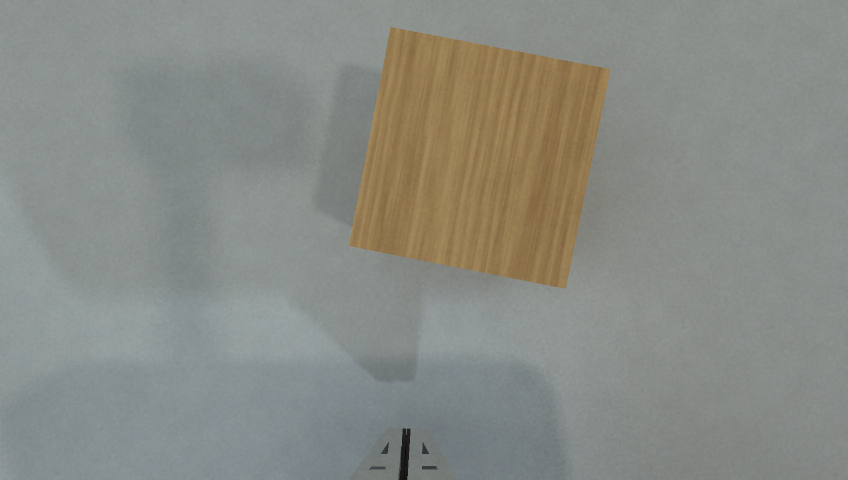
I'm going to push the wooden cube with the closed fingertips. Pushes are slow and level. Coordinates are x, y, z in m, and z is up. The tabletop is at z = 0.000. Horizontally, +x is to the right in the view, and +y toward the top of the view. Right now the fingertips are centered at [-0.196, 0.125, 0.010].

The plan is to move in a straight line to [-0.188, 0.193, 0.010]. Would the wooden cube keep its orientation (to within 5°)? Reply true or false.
false

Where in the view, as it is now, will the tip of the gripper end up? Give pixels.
[439, 178]

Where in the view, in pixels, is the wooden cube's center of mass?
[468, 173]

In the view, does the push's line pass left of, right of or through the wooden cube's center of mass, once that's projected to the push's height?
Left of it
